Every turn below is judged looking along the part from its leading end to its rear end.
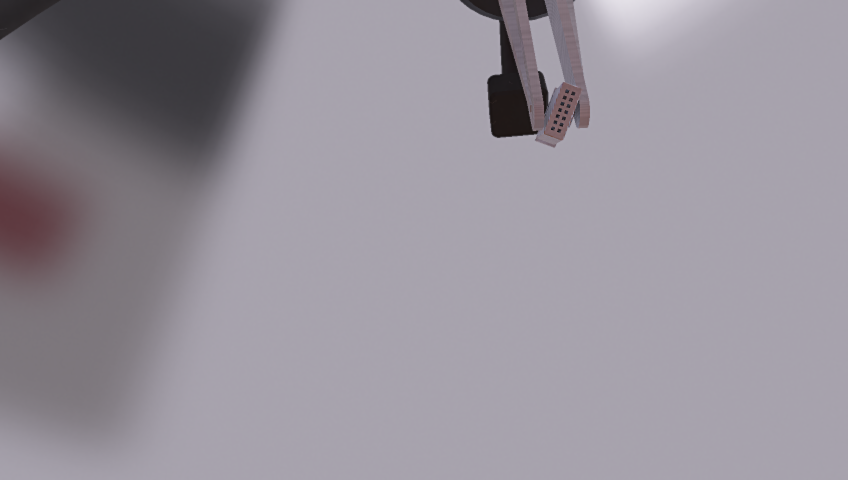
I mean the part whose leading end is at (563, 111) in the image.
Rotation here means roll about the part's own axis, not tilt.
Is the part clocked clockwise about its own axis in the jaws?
yes
